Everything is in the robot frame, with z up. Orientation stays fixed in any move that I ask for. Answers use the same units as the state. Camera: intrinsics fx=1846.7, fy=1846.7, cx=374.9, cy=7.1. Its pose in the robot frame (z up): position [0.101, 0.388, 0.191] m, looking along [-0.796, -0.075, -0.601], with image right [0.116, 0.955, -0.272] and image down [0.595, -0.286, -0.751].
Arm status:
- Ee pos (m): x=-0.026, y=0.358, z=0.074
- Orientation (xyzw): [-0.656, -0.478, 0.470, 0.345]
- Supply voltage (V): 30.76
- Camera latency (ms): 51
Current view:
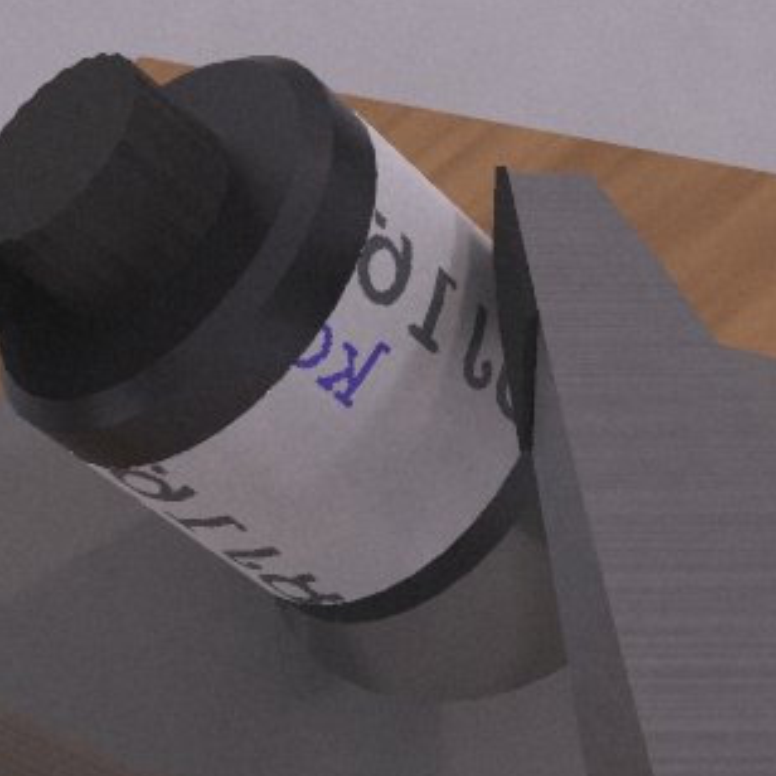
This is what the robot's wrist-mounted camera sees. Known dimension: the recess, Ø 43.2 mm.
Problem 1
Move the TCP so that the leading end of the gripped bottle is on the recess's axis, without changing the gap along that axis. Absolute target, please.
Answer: x=-0.024, y=0.360, z=0.074

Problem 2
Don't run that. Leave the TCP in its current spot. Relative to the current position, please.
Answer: x=0.000, y=0.000, z=0.000
